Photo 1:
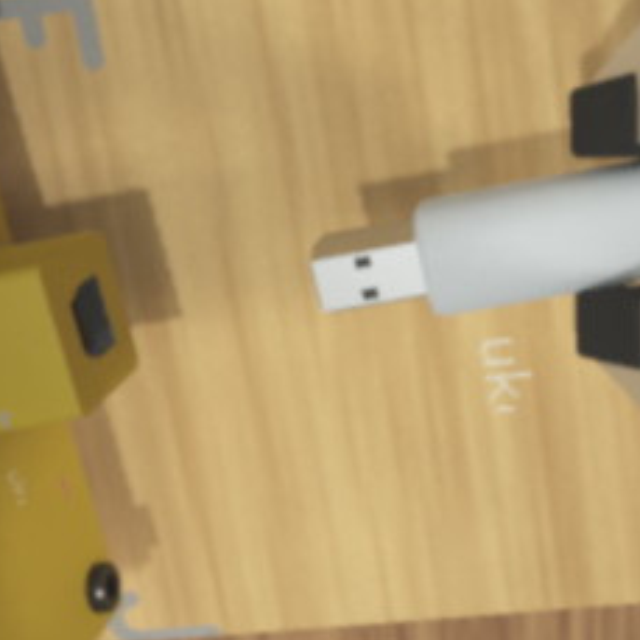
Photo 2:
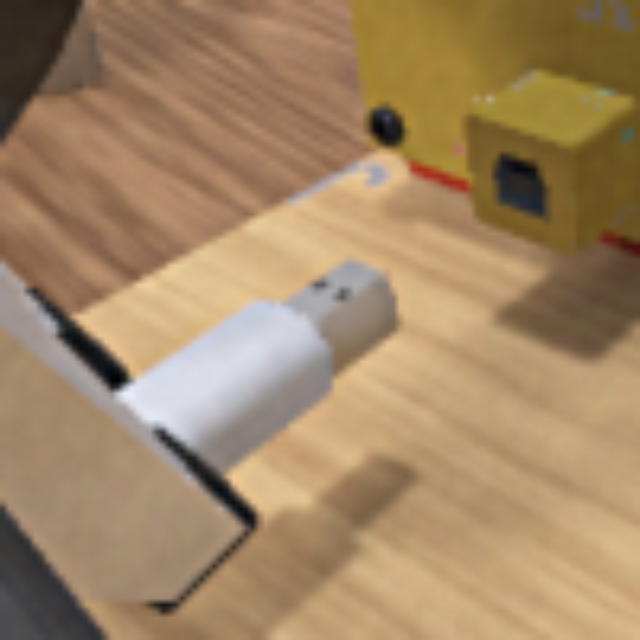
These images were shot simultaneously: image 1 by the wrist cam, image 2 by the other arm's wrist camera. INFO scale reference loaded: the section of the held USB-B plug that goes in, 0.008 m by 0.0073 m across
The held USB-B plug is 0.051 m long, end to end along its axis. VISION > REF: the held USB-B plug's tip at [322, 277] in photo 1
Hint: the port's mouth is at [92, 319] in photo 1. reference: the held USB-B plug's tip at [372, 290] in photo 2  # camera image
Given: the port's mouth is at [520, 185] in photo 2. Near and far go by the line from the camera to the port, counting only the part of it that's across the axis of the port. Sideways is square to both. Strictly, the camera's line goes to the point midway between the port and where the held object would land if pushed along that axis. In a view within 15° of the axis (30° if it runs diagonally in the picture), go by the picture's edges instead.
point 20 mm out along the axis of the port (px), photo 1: [262, 288]
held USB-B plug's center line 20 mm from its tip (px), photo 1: [500, 245]
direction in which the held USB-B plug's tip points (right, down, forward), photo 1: [-0.98, 0.18, 0.11]
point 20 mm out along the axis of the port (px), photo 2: [413, 261]
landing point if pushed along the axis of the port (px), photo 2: [520, 184]
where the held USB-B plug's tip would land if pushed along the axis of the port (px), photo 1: [91, 319]
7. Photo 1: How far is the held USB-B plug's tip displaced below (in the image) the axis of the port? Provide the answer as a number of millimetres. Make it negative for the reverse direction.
0.0
